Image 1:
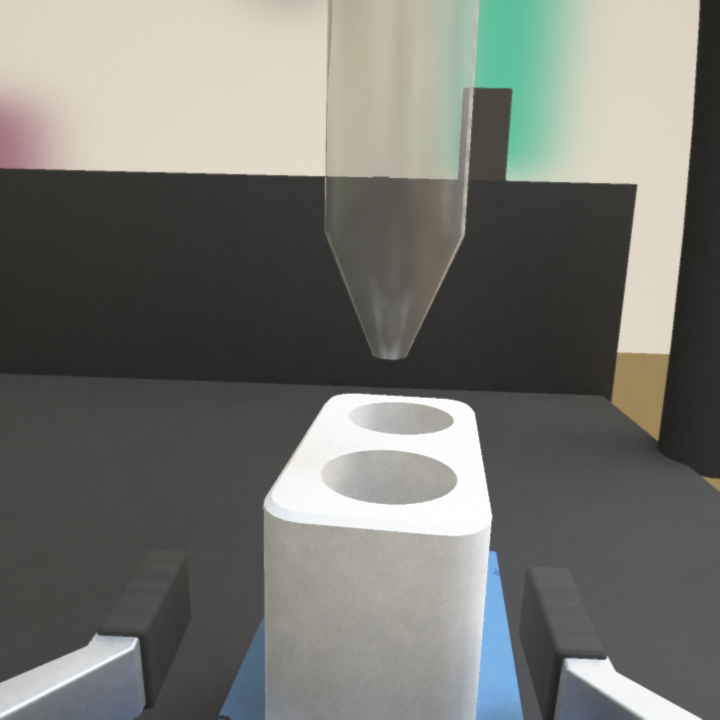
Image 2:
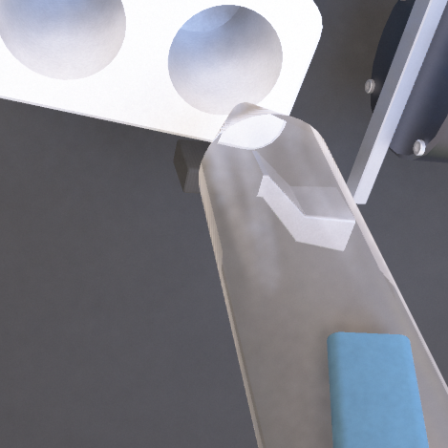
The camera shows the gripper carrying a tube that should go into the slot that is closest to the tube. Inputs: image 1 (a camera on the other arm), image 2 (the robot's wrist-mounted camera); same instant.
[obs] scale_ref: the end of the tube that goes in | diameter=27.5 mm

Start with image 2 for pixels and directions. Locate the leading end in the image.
(244,115)

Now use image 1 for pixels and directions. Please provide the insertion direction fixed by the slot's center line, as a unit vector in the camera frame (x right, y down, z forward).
[-0.03, 0.97, 0.22]

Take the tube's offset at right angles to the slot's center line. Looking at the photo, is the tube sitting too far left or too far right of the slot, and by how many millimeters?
Too far left, 0.8 mm

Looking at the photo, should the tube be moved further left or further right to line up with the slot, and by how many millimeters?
Further right, 0.8 mm

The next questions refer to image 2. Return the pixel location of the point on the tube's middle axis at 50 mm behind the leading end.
(293,252)

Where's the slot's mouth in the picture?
(226,62)

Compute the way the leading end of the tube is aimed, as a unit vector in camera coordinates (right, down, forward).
[-0.19, -0.65, 0.74]

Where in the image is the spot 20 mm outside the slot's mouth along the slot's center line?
(238,99)

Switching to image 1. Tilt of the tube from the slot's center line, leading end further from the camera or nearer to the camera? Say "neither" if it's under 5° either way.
neither

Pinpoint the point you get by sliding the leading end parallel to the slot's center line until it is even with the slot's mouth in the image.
(385,475)

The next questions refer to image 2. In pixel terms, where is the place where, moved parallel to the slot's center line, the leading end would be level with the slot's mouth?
(227,65)

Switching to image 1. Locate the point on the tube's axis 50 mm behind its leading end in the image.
(399,97)

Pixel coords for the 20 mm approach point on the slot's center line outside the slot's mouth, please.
(392,385)

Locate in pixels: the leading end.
(389,355)

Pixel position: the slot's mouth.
(388,474)

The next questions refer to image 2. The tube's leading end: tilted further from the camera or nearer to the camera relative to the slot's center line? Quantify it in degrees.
0°

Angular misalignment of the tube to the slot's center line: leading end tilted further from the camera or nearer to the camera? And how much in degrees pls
0°
